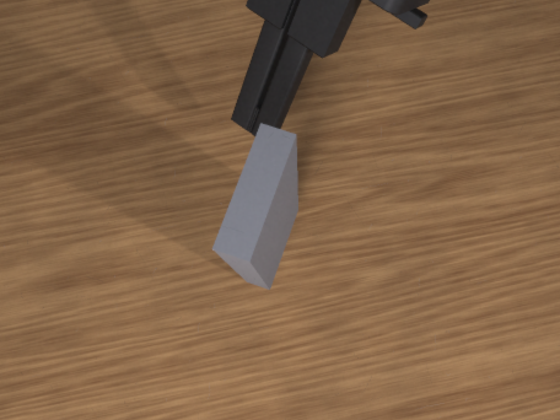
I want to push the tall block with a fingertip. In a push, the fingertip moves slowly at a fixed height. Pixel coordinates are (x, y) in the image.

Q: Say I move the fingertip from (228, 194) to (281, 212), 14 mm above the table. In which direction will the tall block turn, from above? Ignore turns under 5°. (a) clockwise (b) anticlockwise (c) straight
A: a
